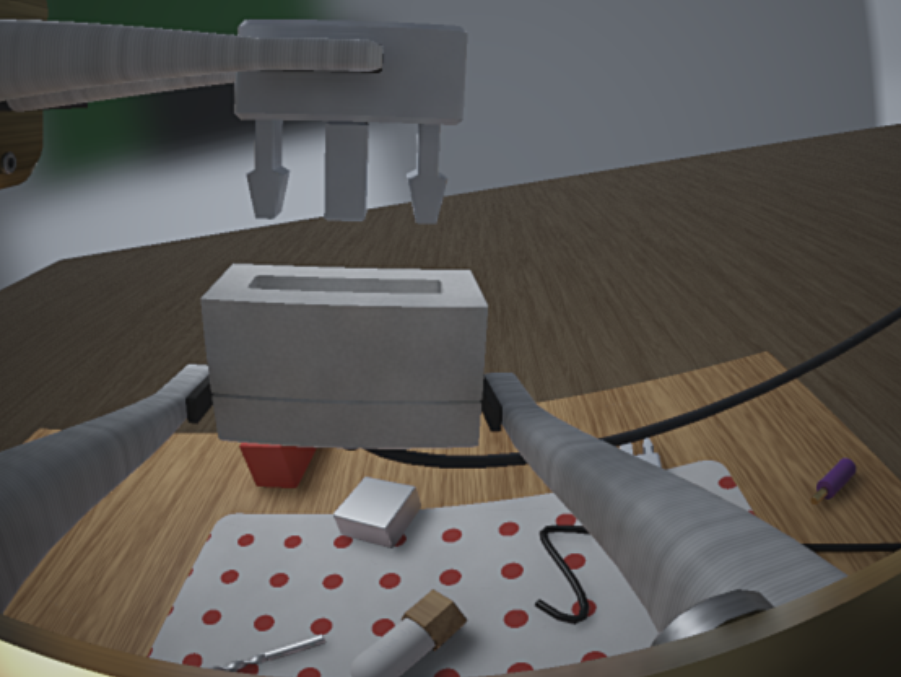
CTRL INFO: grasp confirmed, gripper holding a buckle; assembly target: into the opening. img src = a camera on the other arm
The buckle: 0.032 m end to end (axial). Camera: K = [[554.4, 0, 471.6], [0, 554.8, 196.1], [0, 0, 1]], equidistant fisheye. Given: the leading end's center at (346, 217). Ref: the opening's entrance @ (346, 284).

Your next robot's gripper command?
It's lined up and straight, so slide it straight in.

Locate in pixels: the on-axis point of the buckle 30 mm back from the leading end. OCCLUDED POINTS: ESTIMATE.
(352, 37)

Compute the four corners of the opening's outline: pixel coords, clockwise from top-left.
(256, 274), (441, 279), (445, 294), (245, 288)

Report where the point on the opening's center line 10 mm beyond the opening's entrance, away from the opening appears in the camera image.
(346, 228)

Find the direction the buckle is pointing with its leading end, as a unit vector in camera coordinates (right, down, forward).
[-0.05, 0.99, 0.15]

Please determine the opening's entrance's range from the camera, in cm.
9.7 cm

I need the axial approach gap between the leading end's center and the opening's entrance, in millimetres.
12.0 mm

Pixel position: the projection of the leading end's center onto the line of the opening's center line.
(346, 217)

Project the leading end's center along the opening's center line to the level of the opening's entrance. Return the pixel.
(346, 284)
